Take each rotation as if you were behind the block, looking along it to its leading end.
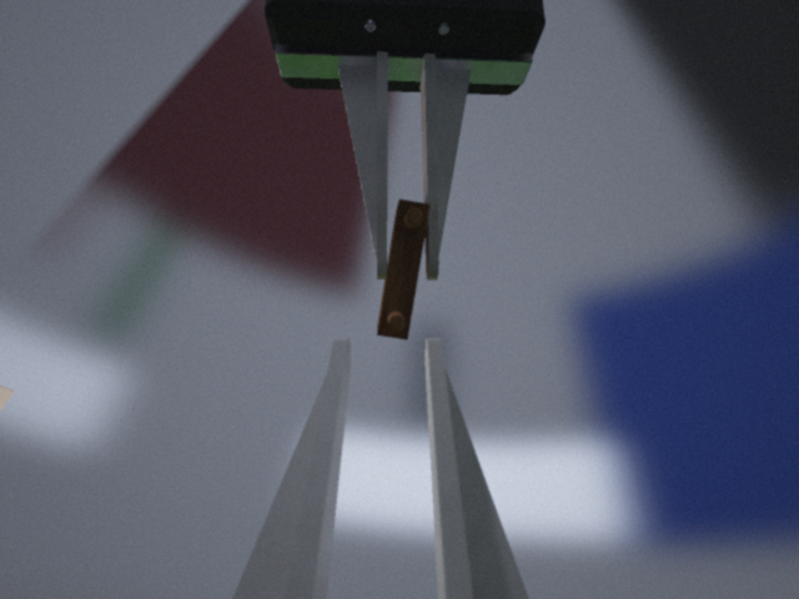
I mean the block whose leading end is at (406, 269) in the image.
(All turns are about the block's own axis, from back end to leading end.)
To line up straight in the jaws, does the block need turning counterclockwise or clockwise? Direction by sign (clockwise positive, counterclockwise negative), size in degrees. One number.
9
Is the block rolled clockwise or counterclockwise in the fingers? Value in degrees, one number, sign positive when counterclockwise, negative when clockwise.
9
